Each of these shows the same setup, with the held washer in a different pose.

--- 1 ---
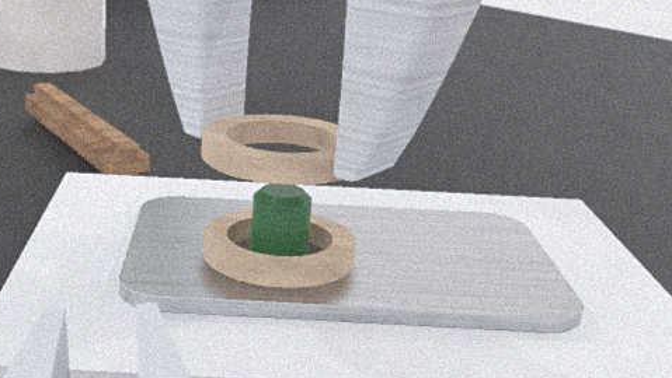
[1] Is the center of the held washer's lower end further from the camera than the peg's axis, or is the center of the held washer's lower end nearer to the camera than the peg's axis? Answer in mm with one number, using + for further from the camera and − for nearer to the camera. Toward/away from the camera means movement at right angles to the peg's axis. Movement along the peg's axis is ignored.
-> -3.5
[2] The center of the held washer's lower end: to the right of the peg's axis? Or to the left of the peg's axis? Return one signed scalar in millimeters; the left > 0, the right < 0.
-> 1.1

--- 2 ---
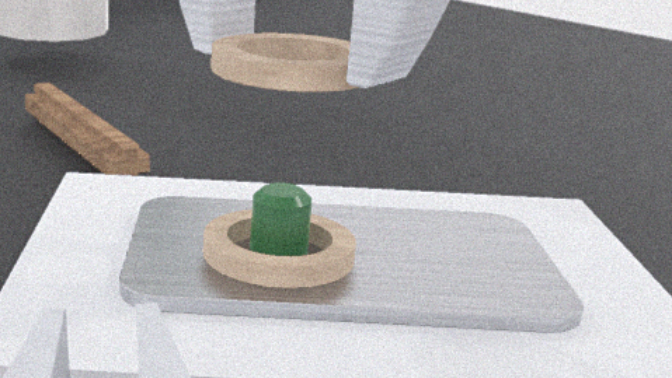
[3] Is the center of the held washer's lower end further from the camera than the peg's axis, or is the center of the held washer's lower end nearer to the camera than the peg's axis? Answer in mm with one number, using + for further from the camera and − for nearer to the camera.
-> 0.0
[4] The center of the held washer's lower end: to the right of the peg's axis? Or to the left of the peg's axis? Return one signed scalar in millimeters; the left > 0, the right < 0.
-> 0.0

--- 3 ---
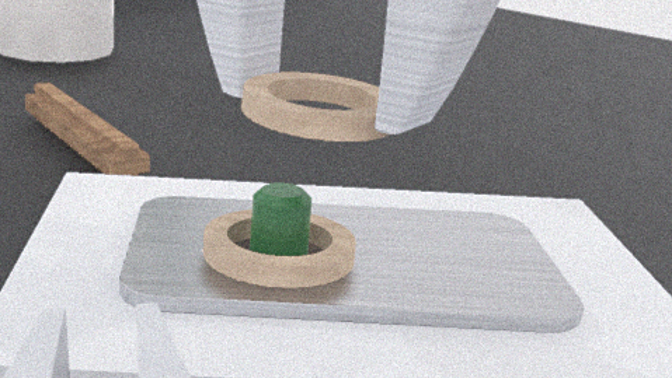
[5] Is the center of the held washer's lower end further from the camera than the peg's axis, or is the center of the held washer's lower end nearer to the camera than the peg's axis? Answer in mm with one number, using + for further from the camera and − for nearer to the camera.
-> 5.8
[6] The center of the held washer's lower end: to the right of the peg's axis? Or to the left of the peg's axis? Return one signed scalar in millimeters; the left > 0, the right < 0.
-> -7.2

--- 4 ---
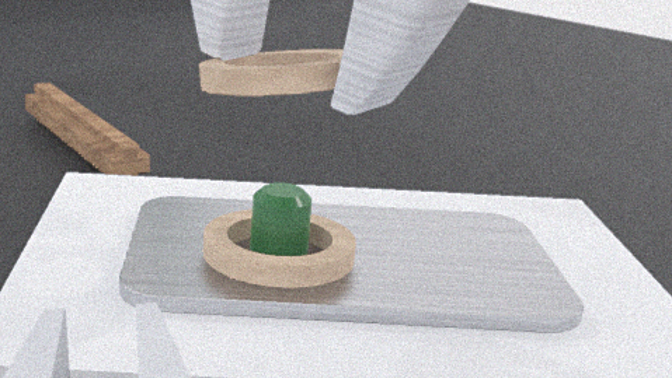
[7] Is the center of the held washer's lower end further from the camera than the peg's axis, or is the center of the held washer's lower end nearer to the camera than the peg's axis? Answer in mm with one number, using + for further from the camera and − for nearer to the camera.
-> -4.9
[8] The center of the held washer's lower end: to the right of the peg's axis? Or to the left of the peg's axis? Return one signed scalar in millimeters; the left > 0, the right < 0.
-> 1.8

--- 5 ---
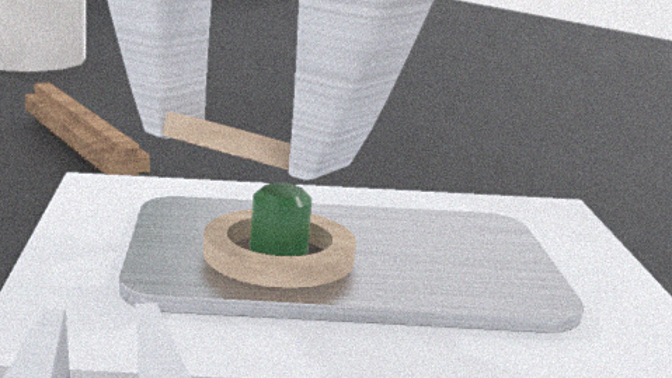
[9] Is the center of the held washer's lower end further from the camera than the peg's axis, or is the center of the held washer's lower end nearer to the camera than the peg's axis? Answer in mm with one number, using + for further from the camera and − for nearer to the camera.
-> -3.8
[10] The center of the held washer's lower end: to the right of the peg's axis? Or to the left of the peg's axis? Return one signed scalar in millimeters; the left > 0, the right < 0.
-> 11.4

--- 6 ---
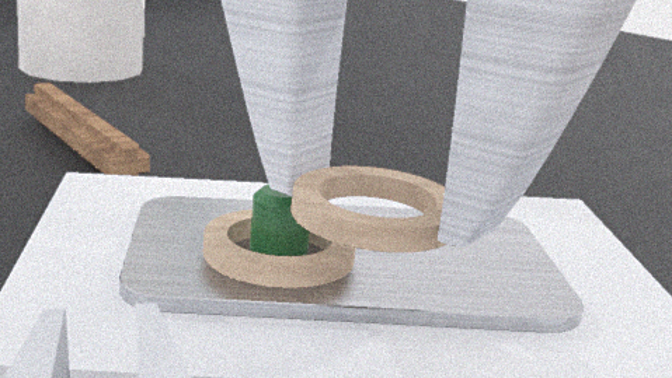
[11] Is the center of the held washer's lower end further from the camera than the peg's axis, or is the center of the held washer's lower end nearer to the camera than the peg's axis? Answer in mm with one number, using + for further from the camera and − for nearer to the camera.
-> -16.5
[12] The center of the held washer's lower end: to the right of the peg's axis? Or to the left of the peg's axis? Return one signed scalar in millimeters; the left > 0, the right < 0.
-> -21.9

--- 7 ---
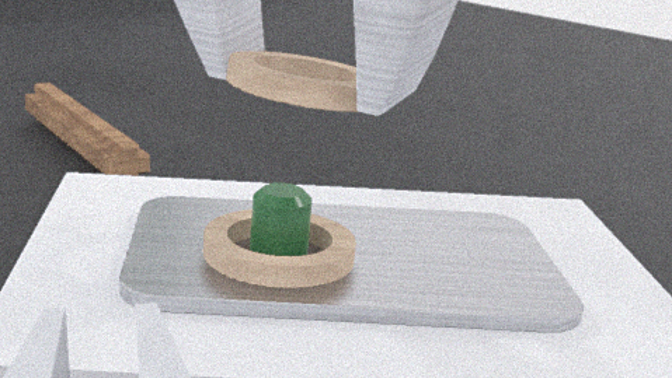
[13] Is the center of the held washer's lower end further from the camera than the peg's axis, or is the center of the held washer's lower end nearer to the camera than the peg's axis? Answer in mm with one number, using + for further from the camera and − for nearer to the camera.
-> 5.3
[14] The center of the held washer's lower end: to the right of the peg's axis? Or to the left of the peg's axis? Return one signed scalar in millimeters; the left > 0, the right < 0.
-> -3.1

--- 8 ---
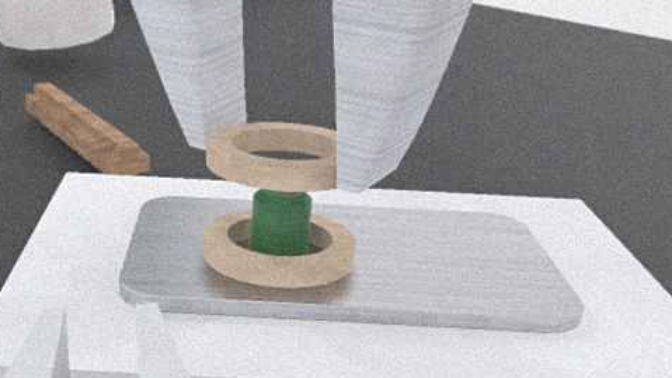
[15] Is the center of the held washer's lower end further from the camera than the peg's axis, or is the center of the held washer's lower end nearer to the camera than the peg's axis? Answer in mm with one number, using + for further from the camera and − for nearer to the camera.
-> -2.1
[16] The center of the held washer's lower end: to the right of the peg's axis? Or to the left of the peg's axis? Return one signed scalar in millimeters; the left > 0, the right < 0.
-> 0.1
